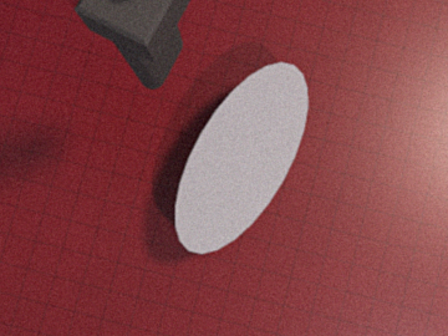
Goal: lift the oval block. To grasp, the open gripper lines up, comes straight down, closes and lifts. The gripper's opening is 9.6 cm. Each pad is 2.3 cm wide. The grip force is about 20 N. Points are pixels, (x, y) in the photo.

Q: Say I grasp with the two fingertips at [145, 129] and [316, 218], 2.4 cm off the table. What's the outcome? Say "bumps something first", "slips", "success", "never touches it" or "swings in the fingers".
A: success
